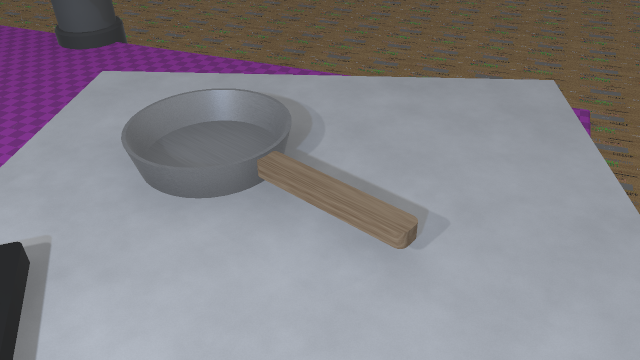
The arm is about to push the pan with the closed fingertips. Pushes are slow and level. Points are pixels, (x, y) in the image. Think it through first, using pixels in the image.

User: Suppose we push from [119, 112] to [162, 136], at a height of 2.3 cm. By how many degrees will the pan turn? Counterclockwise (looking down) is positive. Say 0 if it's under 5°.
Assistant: Center of mass: [220, 150]
Looking along the push, its line passes 3.0 cm right of the center of mass.
Pushing on the right turns it counterclockwise.
Answer: 13
